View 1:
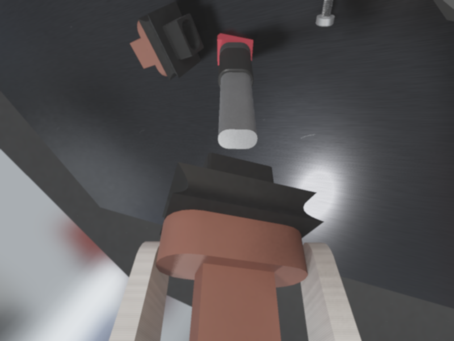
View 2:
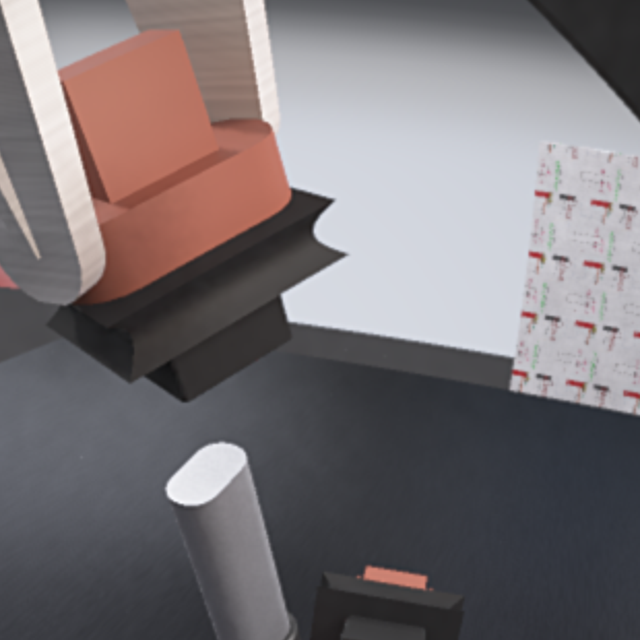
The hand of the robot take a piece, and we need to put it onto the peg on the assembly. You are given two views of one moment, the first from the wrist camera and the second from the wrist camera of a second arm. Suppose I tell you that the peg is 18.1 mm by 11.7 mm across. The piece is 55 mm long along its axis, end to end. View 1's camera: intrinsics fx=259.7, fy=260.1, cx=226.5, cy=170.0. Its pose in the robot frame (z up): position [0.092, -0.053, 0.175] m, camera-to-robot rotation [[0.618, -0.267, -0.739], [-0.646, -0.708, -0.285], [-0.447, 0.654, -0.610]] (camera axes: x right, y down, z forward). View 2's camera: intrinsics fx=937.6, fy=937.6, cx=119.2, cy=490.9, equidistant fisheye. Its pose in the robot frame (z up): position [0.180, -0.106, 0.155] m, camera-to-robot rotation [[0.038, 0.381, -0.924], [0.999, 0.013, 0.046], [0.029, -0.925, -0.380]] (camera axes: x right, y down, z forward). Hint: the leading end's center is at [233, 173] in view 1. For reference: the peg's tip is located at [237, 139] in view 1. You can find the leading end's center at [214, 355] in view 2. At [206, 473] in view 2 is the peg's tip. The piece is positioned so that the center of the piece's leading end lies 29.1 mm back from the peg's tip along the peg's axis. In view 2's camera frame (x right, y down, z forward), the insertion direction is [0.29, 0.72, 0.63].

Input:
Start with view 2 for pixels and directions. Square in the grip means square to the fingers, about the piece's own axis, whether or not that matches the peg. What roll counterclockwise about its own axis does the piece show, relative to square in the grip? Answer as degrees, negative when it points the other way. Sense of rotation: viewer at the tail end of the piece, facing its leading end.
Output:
-19.8
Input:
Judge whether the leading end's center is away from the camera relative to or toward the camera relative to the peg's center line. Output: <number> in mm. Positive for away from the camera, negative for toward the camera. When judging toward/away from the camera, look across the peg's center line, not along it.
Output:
-5
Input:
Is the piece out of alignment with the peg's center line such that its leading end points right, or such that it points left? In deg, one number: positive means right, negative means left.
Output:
+2.3
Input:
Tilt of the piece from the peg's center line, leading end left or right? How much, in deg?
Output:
2.3° right
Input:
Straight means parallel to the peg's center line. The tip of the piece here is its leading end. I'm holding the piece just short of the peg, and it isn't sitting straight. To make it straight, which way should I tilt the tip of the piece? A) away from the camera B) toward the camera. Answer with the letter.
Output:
A
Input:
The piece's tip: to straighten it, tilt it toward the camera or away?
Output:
Away, by 3.0°.
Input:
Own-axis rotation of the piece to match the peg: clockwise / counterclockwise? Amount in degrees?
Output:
17.9° counterclockwise
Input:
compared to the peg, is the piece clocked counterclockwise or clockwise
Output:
clockwise
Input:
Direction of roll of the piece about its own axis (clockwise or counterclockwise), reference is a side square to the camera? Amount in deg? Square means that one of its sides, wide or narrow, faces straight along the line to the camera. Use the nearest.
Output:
24.3° counterclockwise
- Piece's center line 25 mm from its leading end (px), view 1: [233, 238]
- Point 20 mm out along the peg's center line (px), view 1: [238, 171]
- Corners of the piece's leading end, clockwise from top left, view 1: [208, 151], [273, 166], [254, 192], [196, 180]
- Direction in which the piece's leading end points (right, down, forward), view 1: [0.01, -0.78, 0.63]
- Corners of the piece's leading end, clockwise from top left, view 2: [136, 372], [240, 310], [296, 337], [185, 405]
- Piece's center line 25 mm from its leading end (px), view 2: [171, 228]
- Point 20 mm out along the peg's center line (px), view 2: [181, 393]
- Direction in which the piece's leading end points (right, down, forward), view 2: [0.33, 0.74, 0.59]
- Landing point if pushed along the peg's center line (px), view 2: [248, 477]
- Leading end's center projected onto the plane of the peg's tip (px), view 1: [232, 124]
